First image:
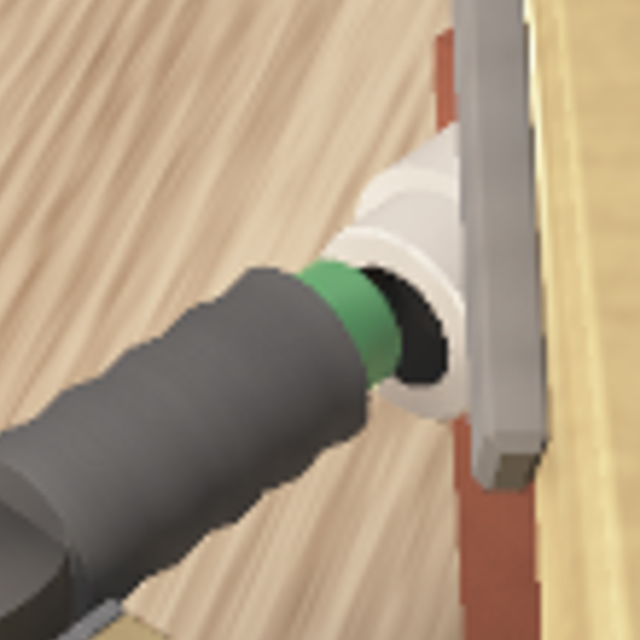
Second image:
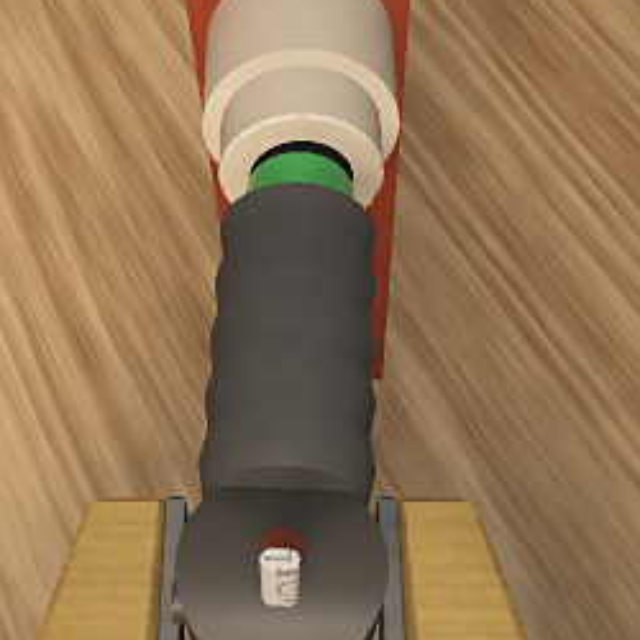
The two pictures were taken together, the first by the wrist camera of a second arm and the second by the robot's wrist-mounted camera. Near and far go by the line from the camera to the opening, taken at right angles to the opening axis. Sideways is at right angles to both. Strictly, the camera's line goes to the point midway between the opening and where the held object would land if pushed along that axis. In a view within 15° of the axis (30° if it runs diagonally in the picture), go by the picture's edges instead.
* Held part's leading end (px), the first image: (353, 317)
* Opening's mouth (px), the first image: (396, 326)
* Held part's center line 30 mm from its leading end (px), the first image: (74, 509)
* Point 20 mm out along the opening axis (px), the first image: (228, 453)
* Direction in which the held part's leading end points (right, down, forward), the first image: [0.72, -0.37, 0.58]
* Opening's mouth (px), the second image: (301, 179)
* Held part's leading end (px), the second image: (300, 188)
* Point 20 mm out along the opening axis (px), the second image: (303, 334)
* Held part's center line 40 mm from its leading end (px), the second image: (282, 557)
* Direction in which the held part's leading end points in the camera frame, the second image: [0.04, -0.89, 0.45]
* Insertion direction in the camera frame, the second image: [0.00, -0.89, 0.46]
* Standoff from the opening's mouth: 5 mm
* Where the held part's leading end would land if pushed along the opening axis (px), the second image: (299, 152)
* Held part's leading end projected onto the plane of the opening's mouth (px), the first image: (393, 287)
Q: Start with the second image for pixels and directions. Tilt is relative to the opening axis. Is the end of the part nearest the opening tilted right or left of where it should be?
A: right
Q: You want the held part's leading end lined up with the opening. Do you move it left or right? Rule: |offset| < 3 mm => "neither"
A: neither
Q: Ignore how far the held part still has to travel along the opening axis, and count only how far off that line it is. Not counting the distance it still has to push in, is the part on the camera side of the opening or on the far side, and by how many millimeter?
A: On the camera side, 4 mm.
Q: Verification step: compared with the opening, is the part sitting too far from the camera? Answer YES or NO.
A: NO
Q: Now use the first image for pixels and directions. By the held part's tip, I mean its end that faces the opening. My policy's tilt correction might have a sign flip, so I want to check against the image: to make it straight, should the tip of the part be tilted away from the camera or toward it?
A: The tip should be tilted away from the camera.
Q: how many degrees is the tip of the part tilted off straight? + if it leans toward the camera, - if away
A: +2°
